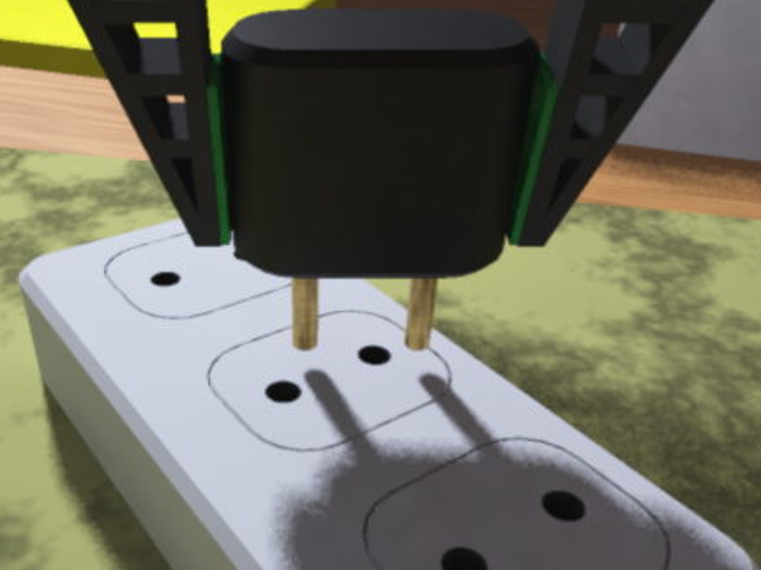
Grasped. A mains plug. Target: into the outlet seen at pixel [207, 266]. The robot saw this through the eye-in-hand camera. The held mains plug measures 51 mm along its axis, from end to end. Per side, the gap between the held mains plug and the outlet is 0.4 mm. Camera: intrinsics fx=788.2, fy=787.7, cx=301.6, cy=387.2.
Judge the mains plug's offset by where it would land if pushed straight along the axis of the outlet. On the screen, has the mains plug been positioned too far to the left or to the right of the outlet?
It has been positioned too far to the right.
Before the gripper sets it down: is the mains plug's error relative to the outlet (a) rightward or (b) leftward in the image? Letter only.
a
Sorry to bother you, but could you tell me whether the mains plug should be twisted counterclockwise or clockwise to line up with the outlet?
Counterclockwise
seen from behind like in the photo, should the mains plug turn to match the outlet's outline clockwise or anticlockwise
anticlockwise
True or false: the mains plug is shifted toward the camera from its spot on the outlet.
True
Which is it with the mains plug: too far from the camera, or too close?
Too close to the camera, 32.2 mm.
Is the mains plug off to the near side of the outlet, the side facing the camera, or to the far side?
near
